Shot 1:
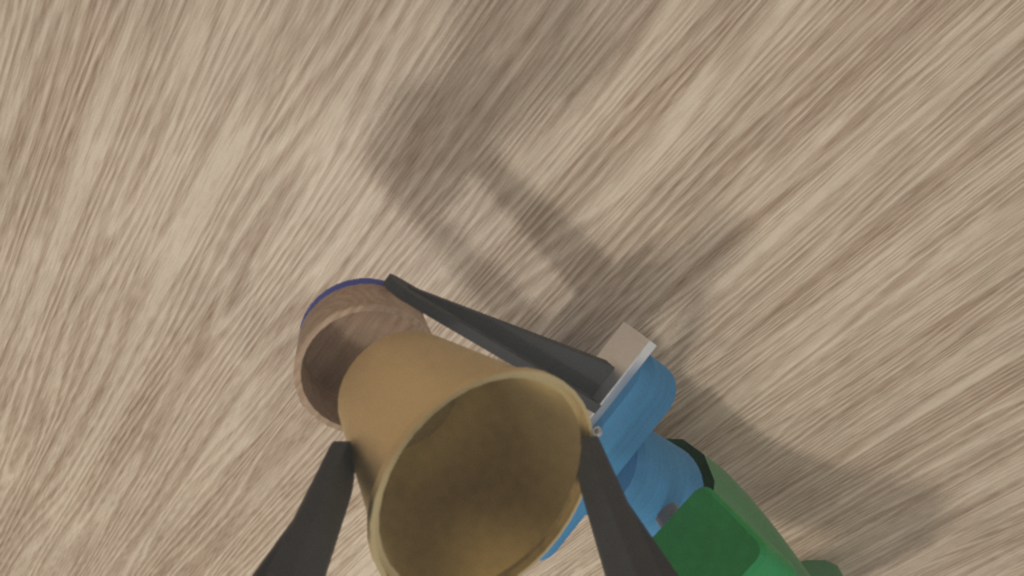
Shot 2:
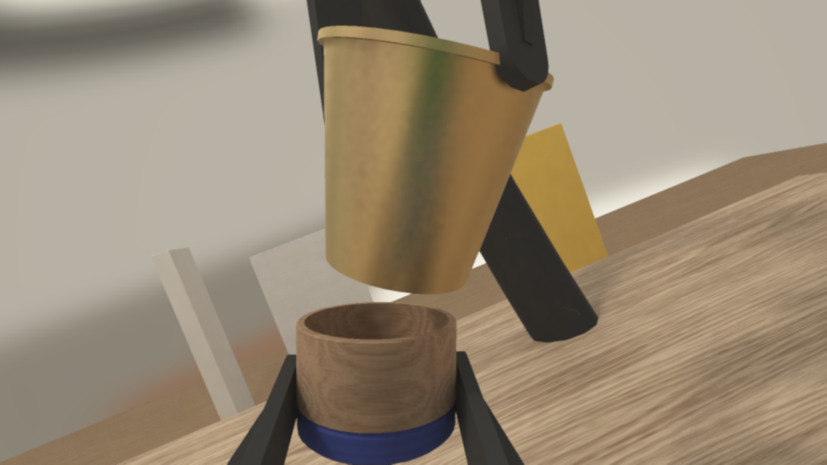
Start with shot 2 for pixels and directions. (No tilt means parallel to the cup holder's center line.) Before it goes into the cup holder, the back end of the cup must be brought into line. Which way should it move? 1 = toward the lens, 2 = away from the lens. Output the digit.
2

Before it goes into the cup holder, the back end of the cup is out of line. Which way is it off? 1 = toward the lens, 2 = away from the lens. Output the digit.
1

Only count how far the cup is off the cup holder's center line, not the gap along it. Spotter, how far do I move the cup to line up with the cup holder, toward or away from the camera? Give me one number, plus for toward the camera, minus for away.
-7 mm

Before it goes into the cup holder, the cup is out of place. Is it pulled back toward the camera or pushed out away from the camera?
Pulled back

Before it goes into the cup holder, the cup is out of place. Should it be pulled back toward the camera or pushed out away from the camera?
Pushed out

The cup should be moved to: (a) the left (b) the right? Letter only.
a

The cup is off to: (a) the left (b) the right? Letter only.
b

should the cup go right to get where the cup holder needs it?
no

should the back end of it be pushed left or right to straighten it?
left

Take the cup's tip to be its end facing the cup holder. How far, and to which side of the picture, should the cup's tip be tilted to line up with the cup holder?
10° to the right
